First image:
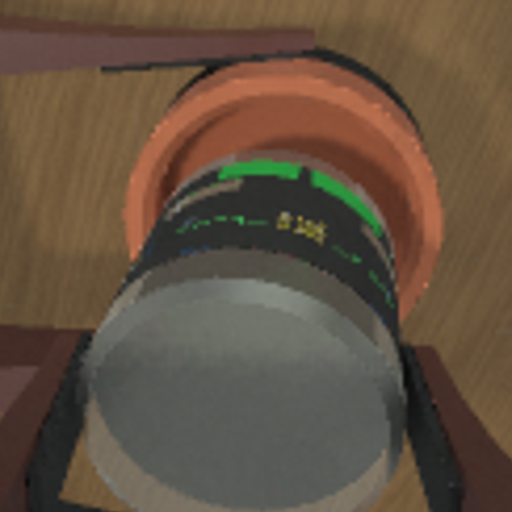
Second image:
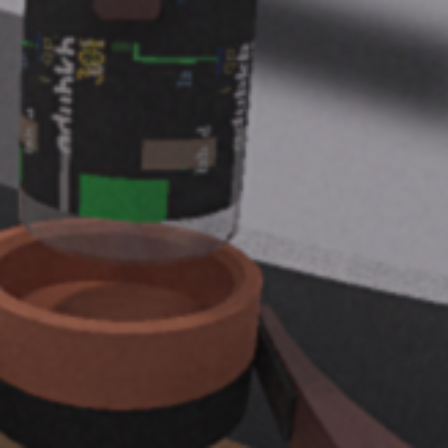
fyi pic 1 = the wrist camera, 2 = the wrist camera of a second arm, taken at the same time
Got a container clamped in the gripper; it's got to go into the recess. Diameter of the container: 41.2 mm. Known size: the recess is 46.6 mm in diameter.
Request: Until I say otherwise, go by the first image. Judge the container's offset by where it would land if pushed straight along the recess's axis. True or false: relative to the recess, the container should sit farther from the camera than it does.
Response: False
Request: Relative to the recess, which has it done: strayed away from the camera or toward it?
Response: away
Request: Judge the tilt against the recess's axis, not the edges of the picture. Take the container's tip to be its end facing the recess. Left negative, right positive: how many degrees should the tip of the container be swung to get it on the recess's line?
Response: -2°
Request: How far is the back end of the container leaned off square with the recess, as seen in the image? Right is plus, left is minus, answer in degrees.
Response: -2°
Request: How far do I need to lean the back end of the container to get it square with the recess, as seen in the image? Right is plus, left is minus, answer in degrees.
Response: 2°
